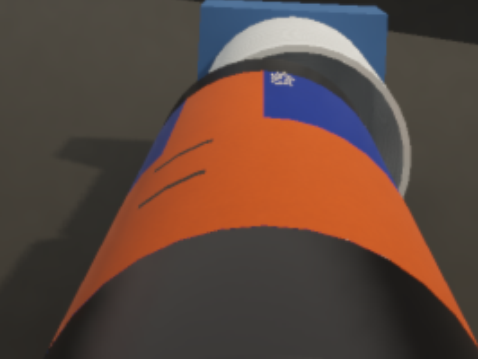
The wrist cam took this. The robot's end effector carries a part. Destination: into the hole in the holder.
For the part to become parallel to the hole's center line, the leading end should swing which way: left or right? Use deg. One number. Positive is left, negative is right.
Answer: 0

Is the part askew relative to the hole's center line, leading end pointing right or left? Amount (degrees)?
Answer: 0°
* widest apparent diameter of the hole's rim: 212 px
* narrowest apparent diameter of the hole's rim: 210 px
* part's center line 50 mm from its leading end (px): (264, 289)
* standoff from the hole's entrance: 4.9 mm

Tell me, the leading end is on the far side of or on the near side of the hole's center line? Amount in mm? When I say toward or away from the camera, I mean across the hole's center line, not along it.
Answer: near side, 1.2 mm

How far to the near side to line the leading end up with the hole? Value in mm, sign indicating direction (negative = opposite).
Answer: -1.2
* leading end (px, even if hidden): (264, 162)
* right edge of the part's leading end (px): (361, 155)
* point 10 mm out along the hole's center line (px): (300, 174)
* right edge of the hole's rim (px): (403, 149)
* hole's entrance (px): (297, 157)
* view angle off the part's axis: 21°
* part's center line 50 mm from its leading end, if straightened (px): (264, 289)
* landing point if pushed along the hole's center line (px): (264, 154)
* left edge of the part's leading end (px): (166, 169)
